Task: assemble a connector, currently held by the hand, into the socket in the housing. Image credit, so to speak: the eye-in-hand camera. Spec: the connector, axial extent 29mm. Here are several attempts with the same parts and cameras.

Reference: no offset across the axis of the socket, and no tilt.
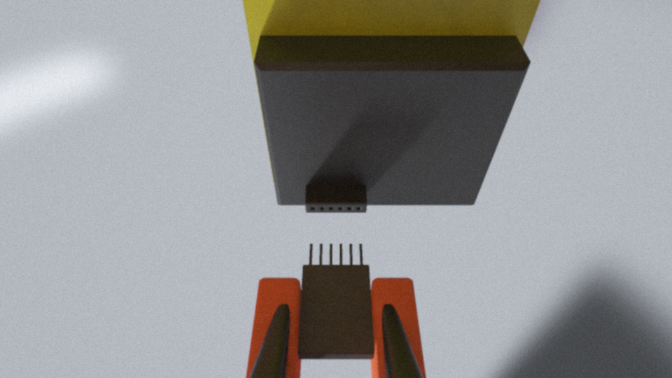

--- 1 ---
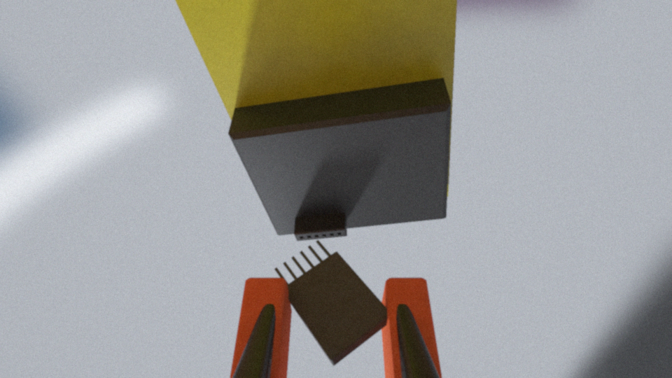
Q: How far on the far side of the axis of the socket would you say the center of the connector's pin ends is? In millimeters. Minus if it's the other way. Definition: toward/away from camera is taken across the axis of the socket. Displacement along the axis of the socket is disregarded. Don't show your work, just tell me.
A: -21
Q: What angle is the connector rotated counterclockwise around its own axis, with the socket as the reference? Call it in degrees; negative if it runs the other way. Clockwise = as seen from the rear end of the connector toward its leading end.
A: 0
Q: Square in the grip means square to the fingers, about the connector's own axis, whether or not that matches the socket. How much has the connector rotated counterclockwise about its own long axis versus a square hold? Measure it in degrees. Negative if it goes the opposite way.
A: +12
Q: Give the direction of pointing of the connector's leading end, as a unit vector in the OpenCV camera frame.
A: [-0.56, -0.54, 0.63]

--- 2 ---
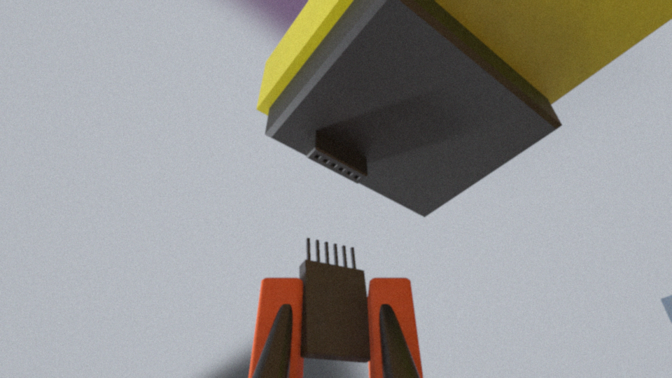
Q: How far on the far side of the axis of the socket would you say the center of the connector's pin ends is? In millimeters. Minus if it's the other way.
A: +12
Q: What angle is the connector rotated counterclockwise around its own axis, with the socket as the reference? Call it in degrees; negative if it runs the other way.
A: +9
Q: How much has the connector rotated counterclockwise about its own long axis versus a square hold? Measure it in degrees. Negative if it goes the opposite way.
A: -28
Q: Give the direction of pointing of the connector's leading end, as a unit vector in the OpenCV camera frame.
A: [-0.07, -0.79, 0.61]

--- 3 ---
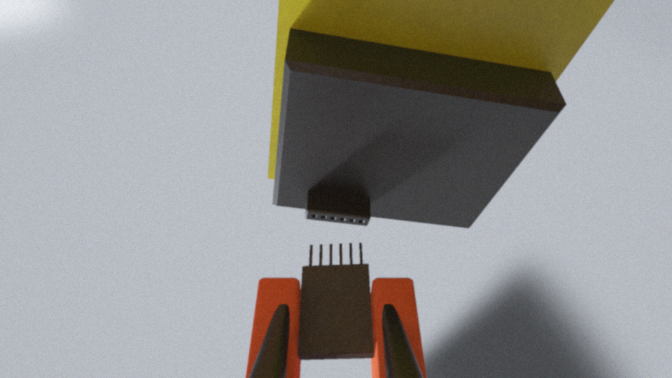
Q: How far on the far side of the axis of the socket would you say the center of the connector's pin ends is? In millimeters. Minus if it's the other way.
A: +2
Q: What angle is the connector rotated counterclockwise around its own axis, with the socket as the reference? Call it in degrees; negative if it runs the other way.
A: +14
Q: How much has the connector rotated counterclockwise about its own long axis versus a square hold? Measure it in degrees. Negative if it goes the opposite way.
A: +4
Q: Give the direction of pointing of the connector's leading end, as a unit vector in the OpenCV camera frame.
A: [0.00, -0.75, 0.66]

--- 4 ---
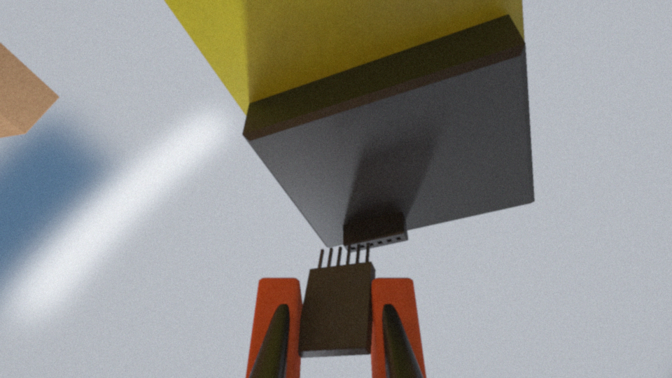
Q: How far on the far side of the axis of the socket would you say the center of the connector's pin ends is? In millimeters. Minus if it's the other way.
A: -2
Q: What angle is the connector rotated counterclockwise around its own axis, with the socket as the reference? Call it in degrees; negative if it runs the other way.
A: -1
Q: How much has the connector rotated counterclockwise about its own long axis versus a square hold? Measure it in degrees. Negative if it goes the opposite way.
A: +20
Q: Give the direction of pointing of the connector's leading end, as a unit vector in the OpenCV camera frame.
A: [0.12, -0.69, 0.71]

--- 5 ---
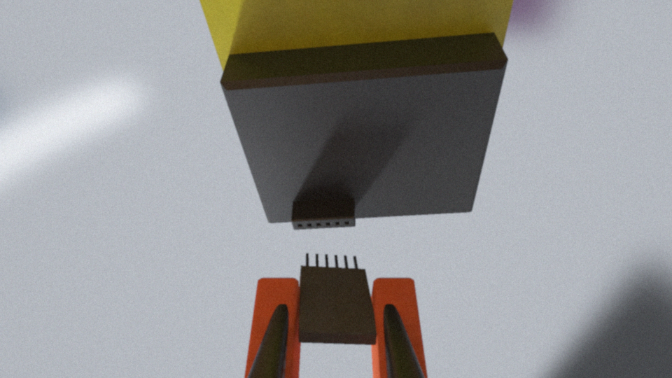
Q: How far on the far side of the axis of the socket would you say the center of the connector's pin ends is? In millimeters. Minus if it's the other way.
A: +5
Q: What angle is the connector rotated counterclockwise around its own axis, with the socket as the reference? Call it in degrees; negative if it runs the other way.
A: -13
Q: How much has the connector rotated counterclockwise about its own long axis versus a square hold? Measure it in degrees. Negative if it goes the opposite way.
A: -7
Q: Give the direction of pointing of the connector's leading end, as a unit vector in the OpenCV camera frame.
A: [-0.06, -0.46, 0.89]
